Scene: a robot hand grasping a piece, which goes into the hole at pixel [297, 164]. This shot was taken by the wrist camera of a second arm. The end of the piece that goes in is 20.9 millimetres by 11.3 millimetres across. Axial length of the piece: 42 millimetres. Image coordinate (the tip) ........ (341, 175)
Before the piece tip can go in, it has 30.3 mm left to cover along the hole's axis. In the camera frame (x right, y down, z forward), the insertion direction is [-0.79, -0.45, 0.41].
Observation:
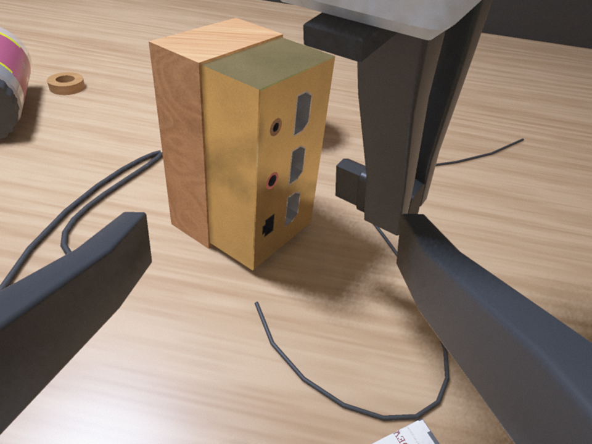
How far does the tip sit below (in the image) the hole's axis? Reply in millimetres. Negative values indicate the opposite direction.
-5.1
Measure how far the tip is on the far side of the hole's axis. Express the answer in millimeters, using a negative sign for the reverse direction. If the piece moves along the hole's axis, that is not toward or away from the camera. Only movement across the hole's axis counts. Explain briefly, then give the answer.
Tip at (341, 175), hole at (297, 164)
Gap along the axis ≈ 30.3 mm
Pushed straight in, it lands at (295, 152)
Its miss has a component of 6.9 px nearer to the camera
Scale that way ≈ 0.85 px/mm
Offset = 6.9 / 0.85 = 8.1 mm
Answer: -8.1
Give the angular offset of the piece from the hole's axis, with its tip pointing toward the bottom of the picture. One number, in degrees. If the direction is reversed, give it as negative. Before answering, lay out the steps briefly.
Tip at (341, 175)
30 mm back along its center line: (392, 198)
If it were straight, that would be at (392, 199)
The difference has a component of 1.7 px toward the top of the picture
At about 2.06 px/mm, that's 1.7 / 2.06 = 0.8 mm
Its back end leans asin(0.8 / 30) = 2° that way, so its tip points toward the bottom of the picture
Answer: +2
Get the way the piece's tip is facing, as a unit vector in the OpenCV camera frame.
[-0.80, -0.42, 0.43]
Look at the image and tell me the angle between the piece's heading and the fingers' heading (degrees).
90°
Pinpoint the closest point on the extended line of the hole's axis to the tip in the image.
(342, 186)
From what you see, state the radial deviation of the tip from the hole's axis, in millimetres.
9.6 mm
